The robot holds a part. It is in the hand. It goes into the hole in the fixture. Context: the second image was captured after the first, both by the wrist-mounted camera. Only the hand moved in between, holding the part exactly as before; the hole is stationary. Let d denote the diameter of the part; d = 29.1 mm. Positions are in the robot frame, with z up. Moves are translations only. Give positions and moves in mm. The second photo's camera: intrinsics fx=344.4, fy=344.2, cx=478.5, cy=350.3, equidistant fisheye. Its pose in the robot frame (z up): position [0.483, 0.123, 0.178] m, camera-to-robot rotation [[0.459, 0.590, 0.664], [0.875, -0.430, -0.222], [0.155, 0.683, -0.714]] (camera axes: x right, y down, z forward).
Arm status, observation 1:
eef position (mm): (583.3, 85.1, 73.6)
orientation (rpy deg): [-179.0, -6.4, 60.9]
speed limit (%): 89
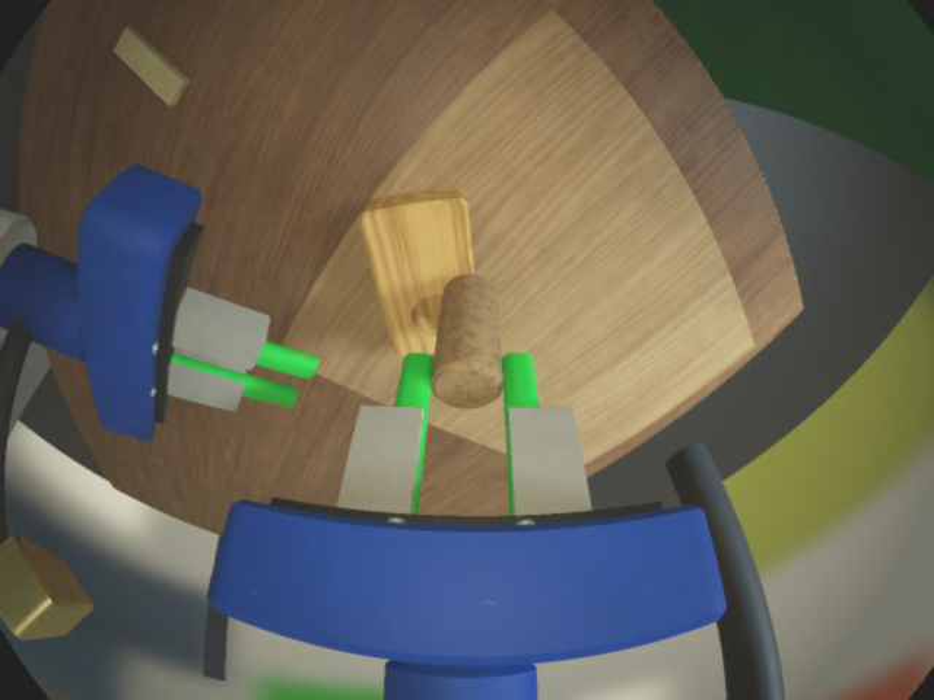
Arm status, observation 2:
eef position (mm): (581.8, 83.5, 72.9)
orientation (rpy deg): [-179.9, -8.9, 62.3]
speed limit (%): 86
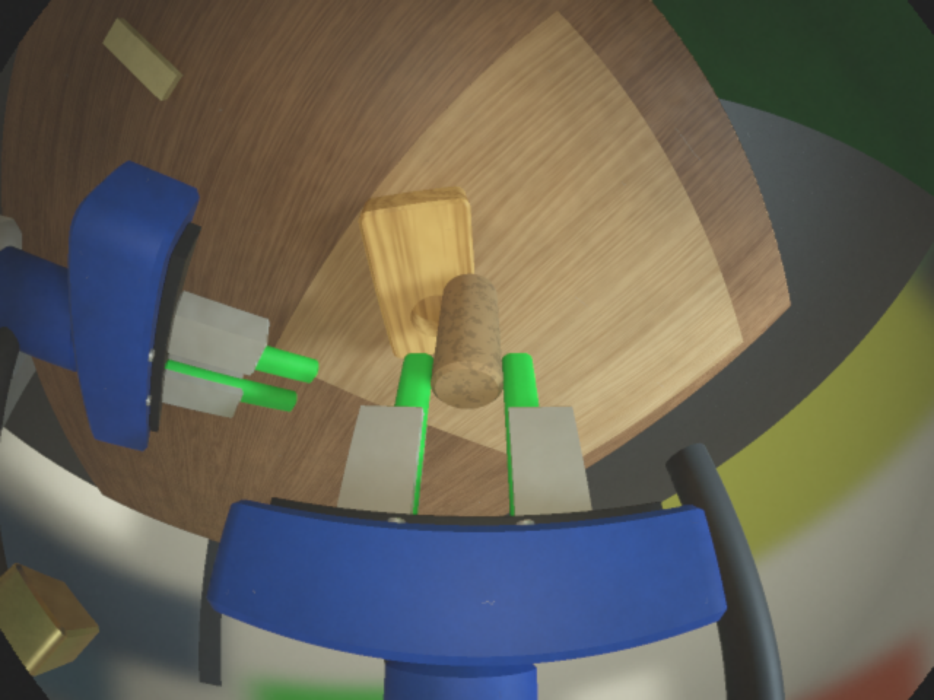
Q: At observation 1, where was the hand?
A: (583.3, 85.1, 73.6)

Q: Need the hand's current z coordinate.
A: 72.9
